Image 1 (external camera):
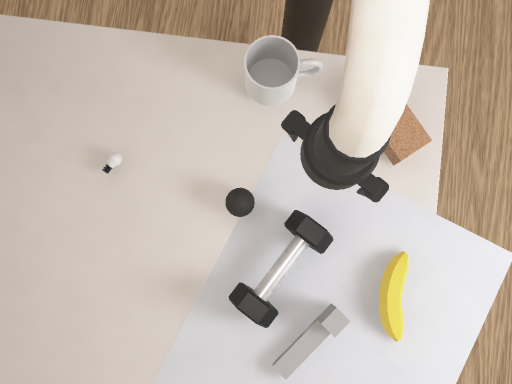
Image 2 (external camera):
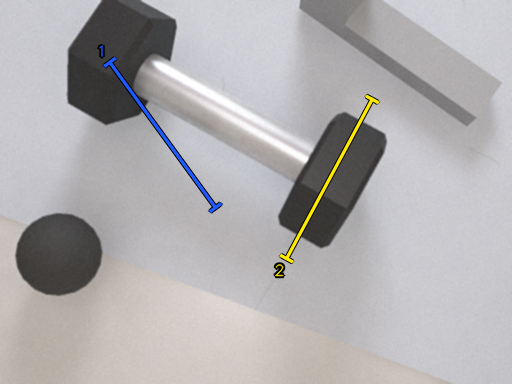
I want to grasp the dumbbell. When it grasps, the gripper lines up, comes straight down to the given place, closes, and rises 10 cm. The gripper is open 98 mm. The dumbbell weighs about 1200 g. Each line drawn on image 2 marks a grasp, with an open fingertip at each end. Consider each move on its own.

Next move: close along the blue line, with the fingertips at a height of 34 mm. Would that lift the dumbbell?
No.

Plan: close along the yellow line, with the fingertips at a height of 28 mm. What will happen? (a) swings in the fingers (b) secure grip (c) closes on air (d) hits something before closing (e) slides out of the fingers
a

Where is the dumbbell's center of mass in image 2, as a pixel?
(225, 118)
